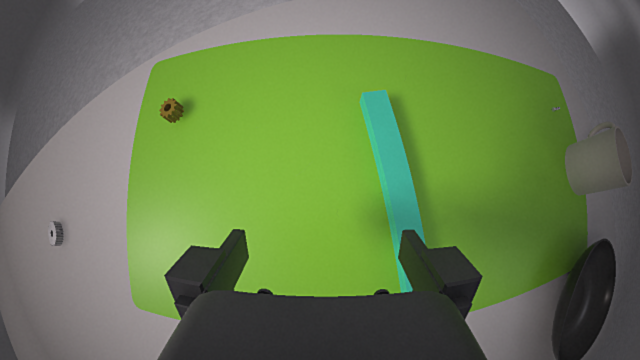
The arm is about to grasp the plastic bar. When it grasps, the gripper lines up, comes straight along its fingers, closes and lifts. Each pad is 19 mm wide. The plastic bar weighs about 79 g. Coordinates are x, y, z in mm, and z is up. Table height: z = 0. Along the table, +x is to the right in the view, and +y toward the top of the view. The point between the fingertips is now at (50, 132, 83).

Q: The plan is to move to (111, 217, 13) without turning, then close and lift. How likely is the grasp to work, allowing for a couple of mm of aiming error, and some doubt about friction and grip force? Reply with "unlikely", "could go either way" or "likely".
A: likely

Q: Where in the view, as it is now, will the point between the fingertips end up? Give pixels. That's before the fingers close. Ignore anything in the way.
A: (390, 137)
